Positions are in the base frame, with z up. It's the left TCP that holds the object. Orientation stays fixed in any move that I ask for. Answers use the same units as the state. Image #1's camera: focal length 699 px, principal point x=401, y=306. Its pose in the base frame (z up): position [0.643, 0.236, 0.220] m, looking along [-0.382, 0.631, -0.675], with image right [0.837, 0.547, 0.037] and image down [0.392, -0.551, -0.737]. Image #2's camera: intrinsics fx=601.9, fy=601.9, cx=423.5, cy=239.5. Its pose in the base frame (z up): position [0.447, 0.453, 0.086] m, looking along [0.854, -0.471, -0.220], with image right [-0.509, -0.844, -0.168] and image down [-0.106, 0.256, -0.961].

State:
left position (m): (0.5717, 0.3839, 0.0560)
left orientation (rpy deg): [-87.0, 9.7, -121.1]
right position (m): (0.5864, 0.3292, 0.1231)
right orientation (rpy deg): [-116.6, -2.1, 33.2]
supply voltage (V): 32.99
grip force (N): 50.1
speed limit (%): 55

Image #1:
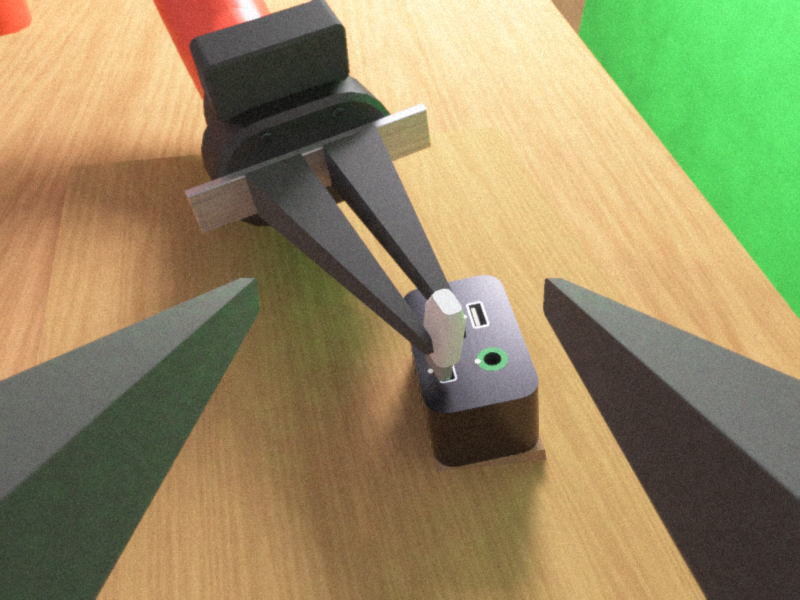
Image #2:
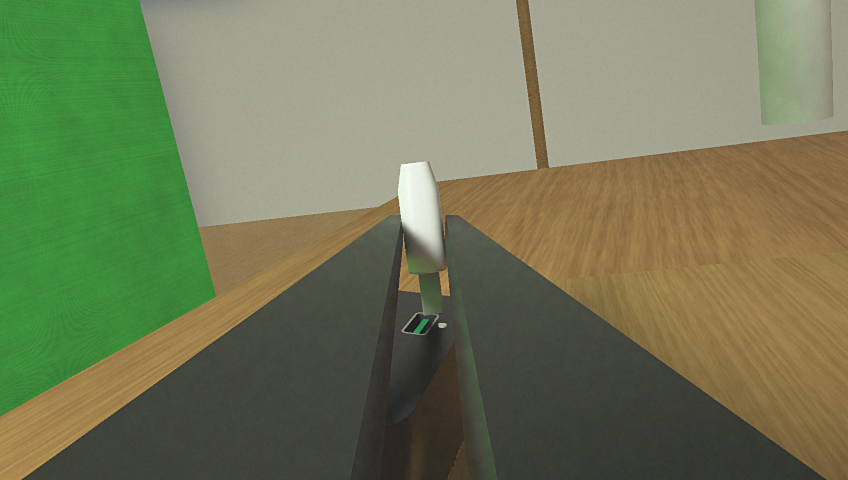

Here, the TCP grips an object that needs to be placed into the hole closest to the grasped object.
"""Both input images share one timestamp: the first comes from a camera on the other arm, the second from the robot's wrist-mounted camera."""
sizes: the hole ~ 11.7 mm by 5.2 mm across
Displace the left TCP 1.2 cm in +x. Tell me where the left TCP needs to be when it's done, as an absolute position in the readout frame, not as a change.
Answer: (0.5837, 0.3839, 0.0560)
